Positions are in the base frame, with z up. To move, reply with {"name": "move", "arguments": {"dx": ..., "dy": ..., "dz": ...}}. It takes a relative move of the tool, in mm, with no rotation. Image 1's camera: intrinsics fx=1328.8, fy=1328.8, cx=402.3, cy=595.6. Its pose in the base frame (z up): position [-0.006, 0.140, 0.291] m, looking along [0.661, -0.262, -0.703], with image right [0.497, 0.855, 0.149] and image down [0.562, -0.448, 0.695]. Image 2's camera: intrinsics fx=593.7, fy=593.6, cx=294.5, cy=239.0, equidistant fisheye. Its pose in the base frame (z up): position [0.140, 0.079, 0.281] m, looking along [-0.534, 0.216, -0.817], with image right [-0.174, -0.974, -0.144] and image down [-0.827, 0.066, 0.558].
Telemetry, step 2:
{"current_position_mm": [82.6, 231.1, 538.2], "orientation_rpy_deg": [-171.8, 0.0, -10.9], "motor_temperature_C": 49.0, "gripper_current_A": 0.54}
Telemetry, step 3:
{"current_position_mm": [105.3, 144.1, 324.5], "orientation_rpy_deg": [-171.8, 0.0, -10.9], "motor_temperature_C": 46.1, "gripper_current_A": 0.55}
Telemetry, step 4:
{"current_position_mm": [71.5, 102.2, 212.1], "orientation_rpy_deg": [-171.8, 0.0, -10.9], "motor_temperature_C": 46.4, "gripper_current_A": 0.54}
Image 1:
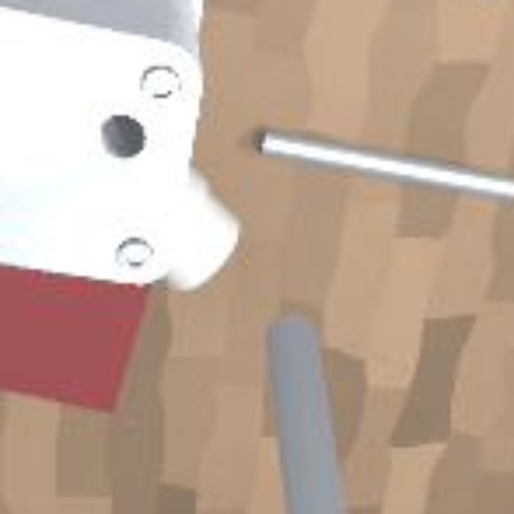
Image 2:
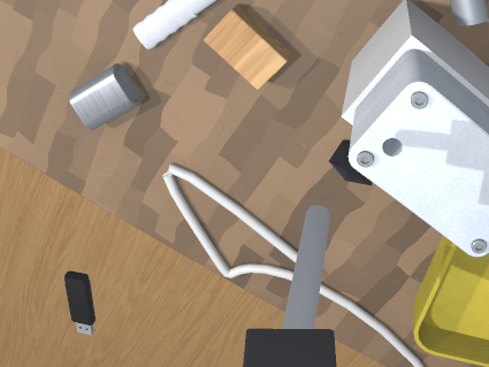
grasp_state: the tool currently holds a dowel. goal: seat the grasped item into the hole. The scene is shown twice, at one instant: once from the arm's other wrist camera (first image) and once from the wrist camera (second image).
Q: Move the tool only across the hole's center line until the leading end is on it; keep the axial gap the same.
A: {"name": "move", "arguments": {"dx": -8.9, "dy": -16.4, "dz": 0.0}}
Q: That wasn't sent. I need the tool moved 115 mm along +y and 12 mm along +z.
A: {"name": "move", "arguments": {"dx": 0.0, "dy": 115.0, "dz": 12.0}}
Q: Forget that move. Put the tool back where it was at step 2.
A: {"name": "move", "arguments": {"dx": 11.1, "dy": 128.9, "dz": 326.1}}
